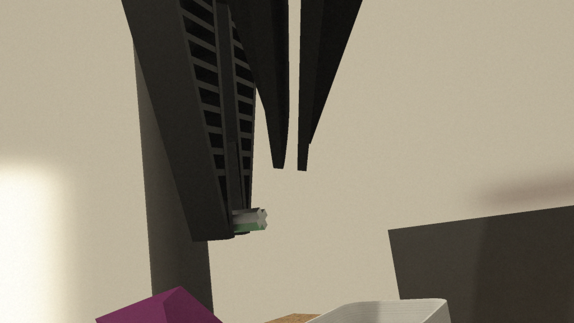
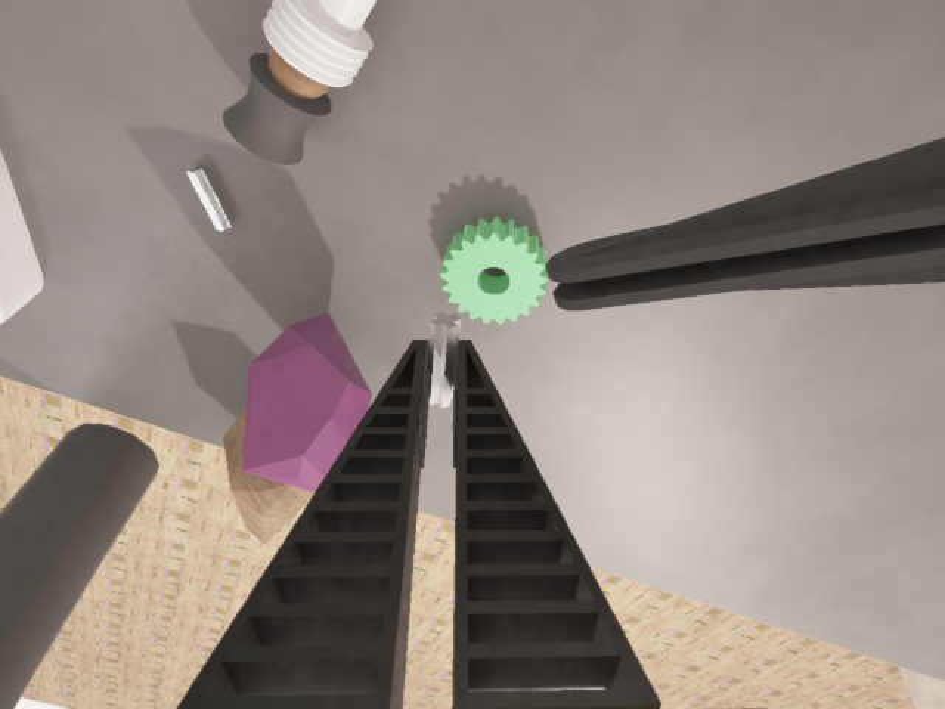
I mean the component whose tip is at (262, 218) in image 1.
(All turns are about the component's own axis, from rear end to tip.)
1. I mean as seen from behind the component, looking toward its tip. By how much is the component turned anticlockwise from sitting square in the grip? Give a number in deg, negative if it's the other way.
-30.5

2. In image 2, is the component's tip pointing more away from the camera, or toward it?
Toward

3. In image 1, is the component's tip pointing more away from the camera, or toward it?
Toward
